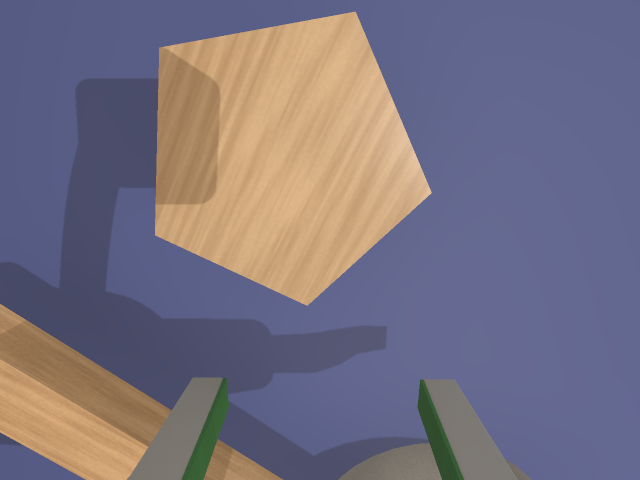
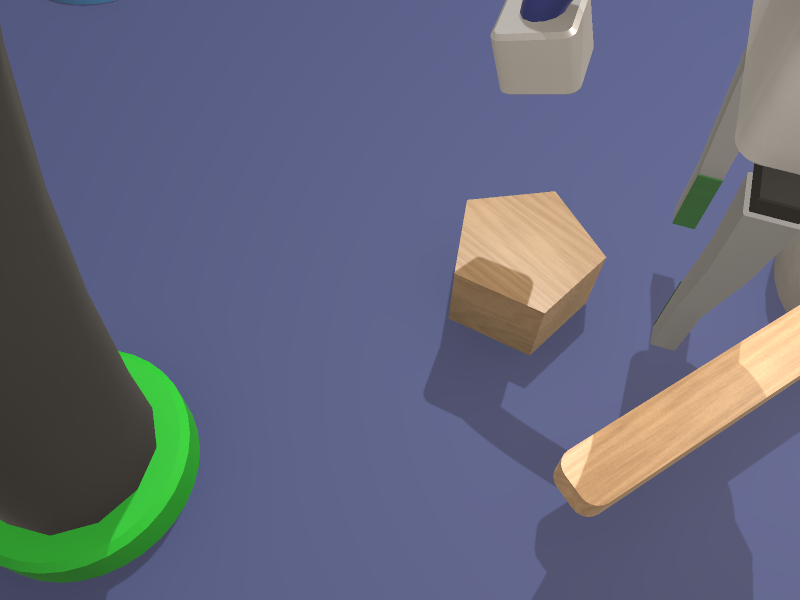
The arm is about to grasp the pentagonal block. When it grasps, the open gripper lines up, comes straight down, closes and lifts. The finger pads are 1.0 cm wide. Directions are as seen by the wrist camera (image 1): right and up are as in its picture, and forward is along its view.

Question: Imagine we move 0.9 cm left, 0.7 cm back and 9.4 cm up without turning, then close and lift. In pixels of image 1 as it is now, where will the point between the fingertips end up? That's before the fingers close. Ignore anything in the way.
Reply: [289, 54]

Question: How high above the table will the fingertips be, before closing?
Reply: 1.3 cm

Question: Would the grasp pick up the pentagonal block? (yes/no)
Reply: yes

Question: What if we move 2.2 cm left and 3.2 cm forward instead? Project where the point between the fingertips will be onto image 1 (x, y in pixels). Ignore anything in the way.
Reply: [264, 356]
